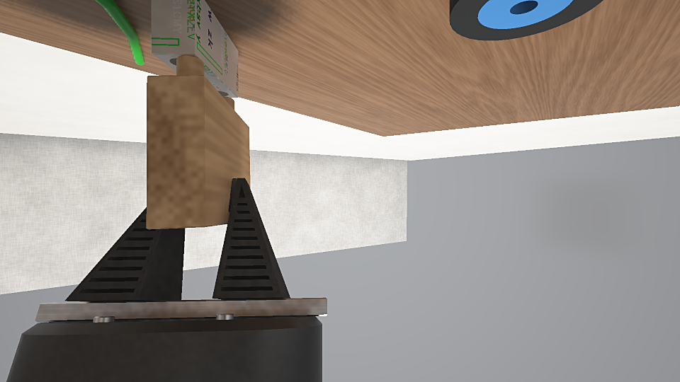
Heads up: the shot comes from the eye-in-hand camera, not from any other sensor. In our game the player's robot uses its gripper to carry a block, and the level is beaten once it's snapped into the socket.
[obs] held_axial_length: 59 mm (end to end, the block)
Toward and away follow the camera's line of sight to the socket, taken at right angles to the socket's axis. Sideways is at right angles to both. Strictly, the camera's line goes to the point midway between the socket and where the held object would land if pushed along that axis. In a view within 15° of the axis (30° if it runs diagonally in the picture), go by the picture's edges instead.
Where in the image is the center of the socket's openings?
(203, 80)
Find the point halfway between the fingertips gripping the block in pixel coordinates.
(211, 181)
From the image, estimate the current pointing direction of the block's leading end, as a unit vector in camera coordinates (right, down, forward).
[-0.04, -1.00, 0.06]
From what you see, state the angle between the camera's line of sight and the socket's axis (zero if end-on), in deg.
73
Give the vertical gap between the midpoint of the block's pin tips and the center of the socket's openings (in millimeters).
2.9
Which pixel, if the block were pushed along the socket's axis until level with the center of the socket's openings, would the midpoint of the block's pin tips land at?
(210, 75)
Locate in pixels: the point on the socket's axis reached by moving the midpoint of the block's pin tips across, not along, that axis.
(203, 87)
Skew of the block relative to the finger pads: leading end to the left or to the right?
left
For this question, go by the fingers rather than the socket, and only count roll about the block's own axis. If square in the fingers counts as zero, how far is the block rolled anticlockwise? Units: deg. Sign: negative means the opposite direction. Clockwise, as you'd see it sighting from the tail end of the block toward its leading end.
0
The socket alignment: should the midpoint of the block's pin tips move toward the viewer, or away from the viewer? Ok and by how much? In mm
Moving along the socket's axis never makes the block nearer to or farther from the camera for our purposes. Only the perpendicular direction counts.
7.7 mm away
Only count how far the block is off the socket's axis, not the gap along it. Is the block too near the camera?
Yes
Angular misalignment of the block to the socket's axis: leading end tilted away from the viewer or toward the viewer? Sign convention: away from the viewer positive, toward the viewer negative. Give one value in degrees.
5
